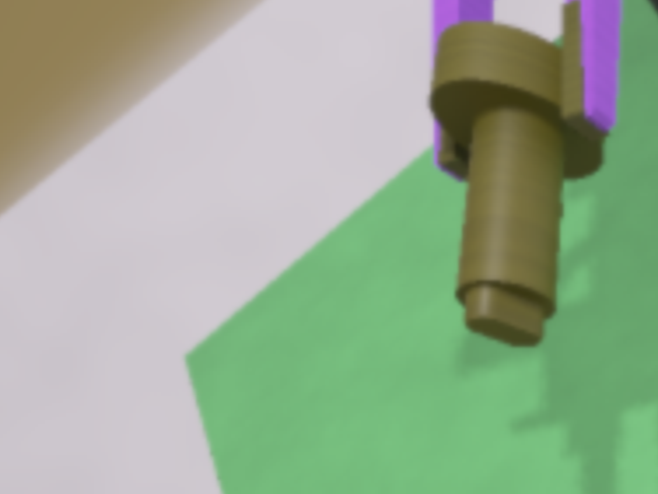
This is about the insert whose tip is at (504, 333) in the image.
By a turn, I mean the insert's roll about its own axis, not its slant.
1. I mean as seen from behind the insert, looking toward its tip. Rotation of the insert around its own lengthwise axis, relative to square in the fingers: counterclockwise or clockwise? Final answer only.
Clockwise
